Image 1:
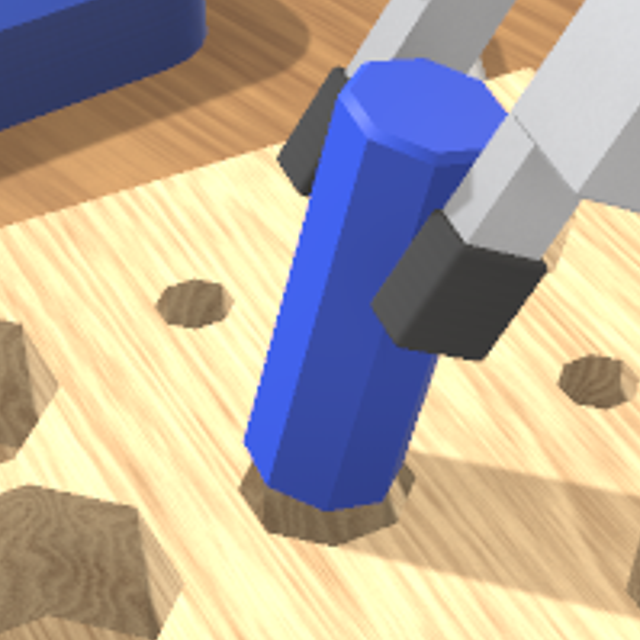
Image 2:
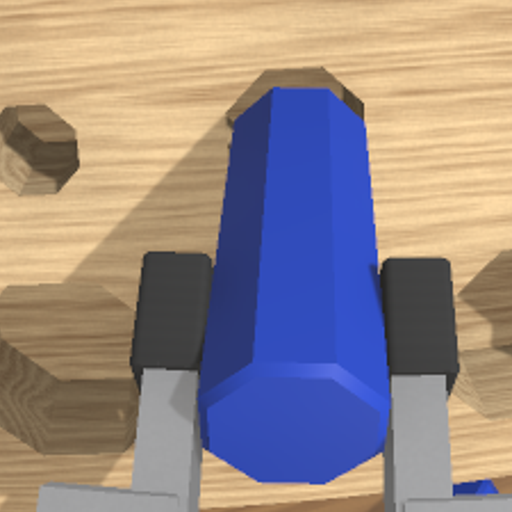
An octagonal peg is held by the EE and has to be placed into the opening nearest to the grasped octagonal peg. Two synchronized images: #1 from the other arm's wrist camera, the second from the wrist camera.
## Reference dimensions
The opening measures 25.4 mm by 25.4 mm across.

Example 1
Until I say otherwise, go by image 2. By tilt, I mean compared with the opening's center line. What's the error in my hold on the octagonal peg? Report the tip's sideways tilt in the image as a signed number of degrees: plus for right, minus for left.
9°
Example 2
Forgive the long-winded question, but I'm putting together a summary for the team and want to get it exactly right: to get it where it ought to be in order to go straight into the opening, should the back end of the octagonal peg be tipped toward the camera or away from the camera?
Toward
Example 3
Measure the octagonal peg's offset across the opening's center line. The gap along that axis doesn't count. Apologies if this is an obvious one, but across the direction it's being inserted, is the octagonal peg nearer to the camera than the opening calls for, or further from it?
nearer
